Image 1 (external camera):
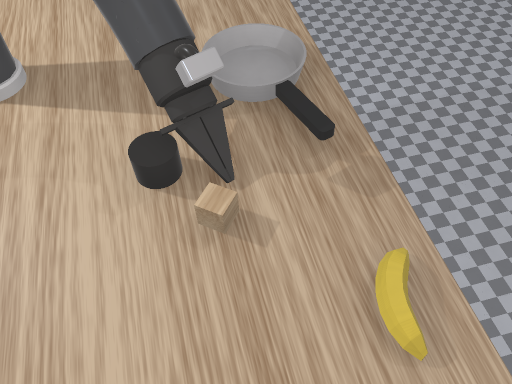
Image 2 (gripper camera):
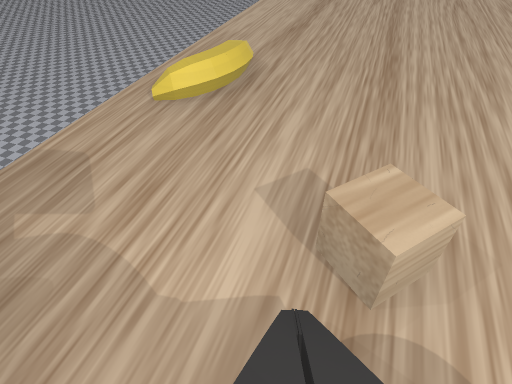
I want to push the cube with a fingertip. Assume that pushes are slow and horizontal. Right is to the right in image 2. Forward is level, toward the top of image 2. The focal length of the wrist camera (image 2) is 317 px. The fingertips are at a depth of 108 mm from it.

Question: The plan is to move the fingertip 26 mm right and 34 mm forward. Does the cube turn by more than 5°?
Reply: Yes

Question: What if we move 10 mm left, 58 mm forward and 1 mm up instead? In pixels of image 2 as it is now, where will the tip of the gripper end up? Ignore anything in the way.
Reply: (261, 200)

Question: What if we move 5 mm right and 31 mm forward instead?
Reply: (299, 247)

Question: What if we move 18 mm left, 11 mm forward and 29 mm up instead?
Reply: (239, 241)

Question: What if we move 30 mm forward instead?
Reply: (287, 249)

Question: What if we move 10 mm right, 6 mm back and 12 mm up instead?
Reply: (330, 321)

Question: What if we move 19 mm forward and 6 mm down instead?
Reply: (288, 280)

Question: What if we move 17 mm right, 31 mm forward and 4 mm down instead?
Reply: (326, 251)
